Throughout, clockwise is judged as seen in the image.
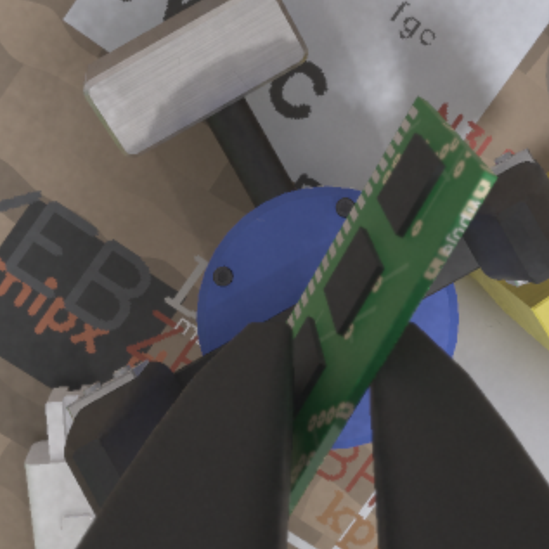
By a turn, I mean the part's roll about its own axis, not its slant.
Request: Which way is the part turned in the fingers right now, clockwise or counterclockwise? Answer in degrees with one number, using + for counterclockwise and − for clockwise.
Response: -29
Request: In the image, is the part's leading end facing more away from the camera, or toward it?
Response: away
